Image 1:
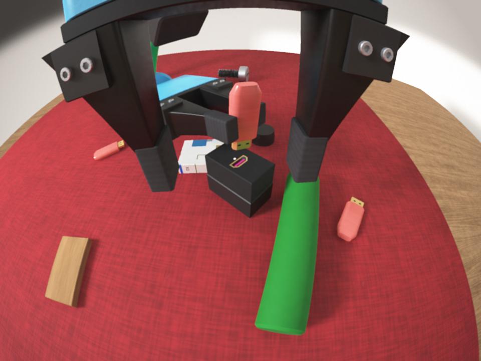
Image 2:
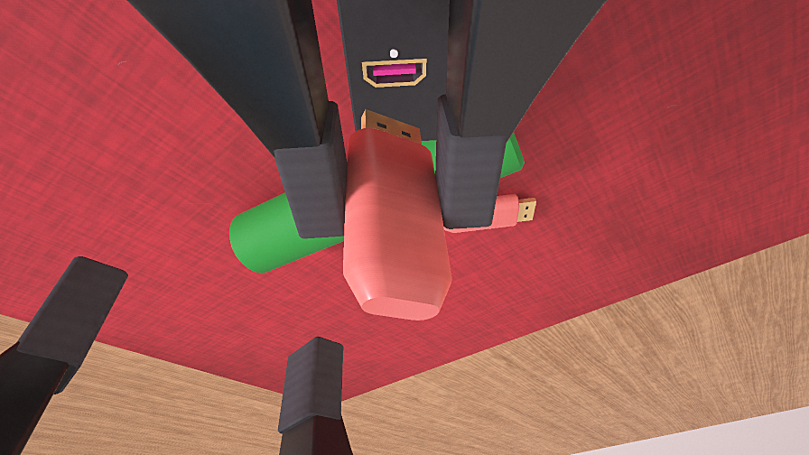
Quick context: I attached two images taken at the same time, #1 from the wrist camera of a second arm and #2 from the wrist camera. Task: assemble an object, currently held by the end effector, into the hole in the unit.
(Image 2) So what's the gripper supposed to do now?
Swing the object's back end 4 degrees nearer to the camera, pivoting on its leading end. Twist it 27 degrees anticlockwise, as seen from its back end. Shift the object 2 mm to the right and 4 mm nearer to the camera. Then guide it straight in.

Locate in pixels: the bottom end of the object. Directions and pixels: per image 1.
[241, 147]

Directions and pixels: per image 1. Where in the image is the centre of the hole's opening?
[239, 161]

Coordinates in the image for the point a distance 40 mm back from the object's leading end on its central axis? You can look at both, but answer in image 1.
[245, 95]

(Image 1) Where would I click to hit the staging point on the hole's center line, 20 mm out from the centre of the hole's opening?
[239, 140]

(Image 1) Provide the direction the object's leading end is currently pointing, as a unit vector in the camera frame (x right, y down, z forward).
[-0.05, 0.65, 0.76]

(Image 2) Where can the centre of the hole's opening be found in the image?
[394, 73]

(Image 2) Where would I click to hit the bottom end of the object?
[389, 125]

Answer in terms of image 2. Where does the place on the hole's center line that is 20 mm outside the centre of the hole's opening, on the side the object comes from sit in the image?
[398, 115]

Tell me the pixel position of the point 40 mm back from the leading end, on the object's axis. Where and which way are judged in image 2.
[398, 268]

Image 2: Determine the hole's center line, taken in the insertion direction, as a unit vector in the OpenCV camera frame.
[-0.06, -0.74, 0.66]

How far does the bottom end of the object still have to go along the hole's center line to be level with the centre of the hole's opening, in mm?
17 mm

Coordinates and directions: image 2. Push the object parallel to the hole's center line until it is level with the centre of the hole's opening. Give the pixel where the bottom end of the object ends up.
[386, 88]

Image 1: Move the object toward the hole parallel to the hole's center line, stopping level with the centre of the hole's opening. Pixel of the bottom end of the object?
[241, 165]

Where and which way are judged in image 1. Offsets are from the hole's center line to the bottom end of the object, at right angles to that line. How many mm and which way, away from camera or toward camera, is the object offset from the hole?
4 mm toward the camera.

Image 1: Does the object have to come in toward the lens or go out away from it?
out

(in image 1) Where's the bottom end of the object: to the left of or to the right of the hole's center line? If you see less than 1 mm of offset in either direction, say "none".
right

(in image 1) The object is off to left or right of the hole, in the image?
Right
